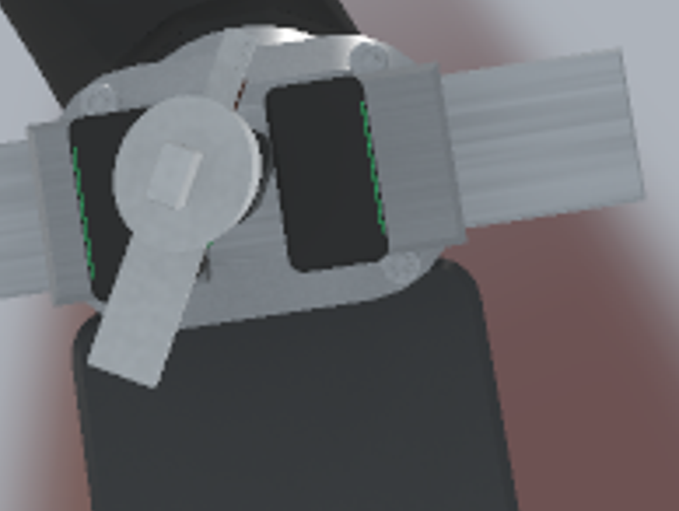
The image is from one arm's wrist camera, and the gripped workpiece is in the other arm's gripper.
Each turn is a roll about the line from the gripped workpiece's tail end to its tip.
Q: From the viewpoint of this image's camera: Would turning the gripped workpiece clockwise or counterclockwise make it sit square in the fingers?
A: counterclockwise

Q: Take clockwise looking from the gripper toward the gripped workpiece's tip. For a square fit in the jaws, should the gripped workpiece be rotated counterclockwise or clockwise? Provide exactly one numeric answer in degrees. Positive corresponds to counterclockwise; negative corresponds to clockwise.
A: -28.5

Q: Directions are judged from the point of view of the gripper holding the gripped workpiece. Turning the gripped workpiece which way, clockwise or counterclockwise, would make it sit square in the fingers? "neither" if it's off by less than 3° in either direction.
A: clockwise

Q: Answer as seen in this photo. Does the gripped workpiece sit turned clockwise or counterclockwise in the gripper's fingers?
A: clockwise
